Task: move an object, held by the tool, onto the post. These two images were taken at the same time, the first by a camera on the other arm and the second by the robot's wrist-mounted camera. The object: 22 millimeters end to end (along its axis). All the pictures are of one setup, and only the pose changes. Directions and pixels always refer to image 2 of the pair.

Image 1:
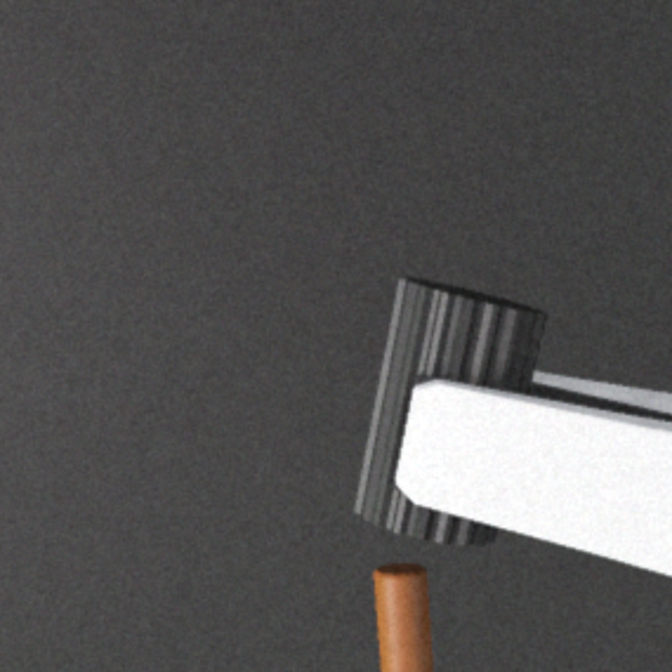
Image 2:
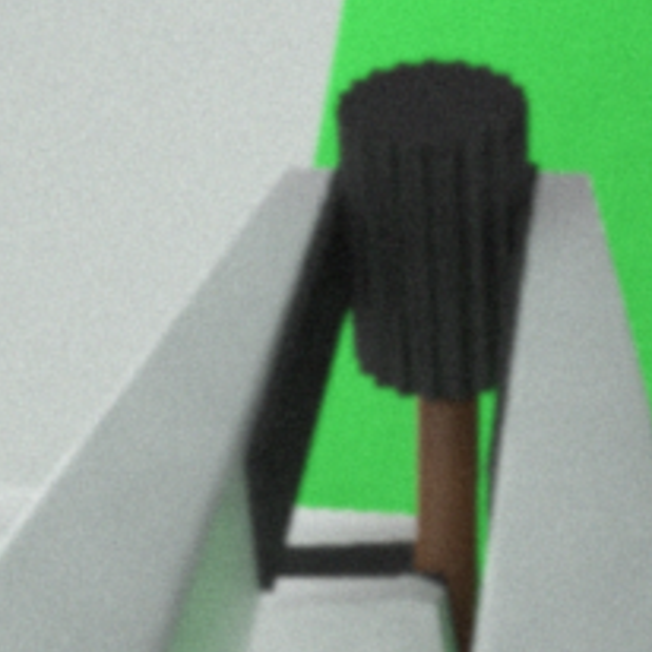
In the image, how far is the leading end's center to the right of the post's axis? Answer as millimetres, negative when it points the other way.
-0.4
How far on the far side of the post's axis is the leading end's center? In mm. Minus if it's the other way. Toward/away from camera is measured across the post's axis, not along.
-2.7
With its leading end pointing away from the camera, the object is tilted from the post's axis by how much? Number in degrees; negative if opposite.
15
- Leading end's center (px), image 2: (443,349)

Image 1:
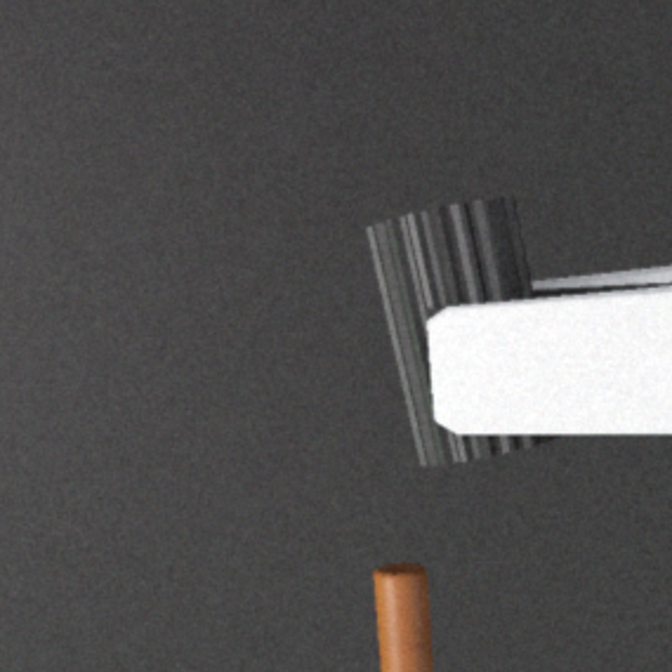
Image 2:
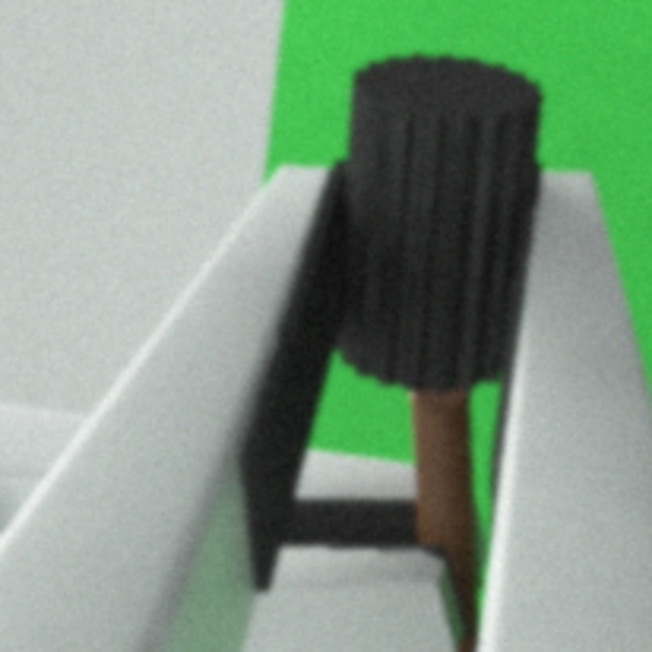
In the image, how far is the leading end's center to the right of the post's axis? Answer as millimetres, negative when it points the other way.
-1.0
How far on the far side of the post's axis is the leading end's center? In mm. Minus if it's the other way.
-9.7
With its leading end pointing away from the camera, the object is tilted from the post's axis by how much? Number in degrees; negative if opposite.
-8
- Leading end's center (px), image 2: (426,350)

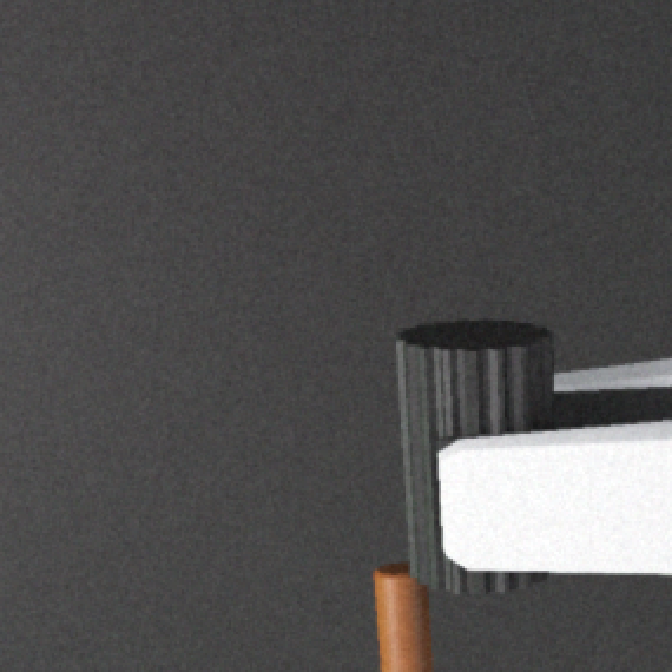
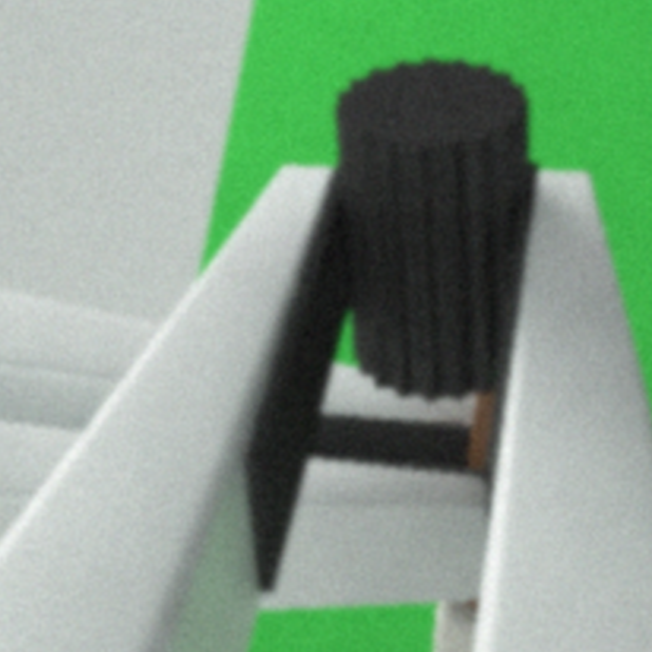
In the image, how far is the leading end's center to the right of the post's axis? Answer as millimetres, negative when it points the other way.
-5.4
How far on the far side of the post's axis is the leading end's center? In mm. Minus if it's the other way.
-7.6
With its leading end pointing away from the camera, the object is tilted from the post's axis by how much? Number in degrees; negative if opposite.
0
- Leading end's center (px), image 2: (443,349)

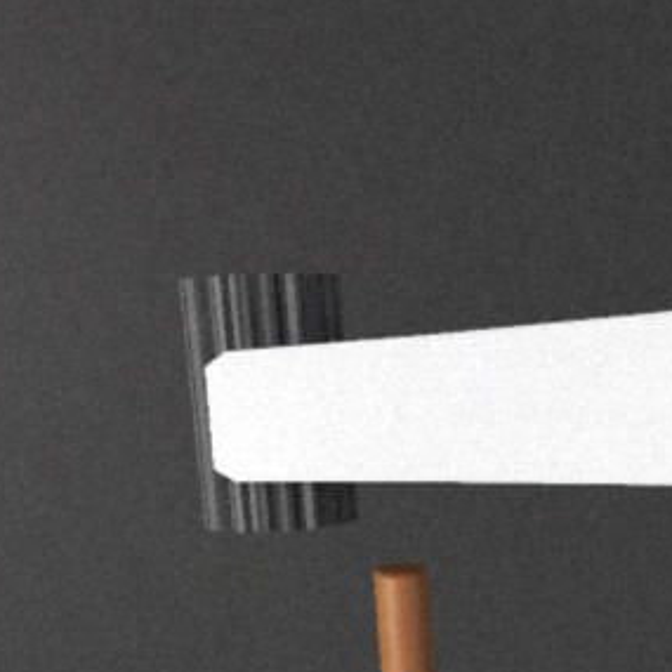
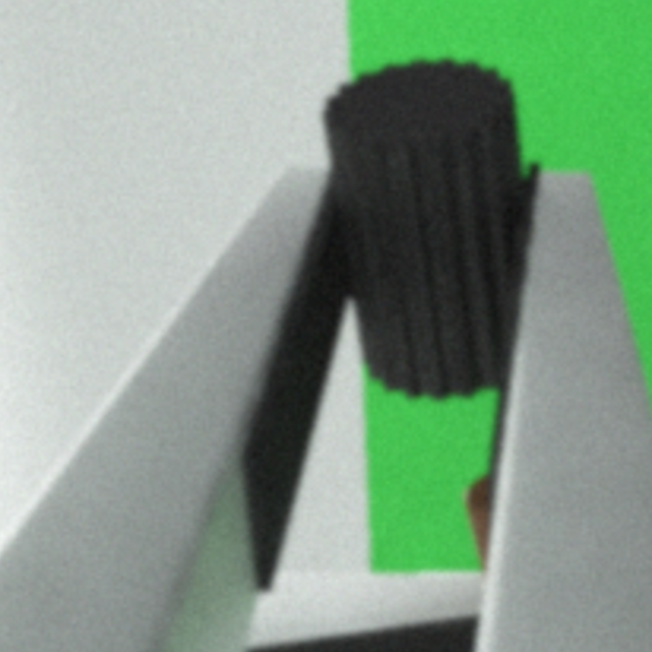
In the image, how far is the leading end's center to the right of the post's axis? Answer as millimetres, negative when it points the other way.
-0.7
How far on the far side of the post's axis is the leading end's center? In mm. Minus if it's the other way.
11.3
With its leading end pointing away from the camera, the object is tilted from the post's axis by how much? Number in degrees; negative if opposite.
1
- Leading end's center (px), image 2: (452,349)
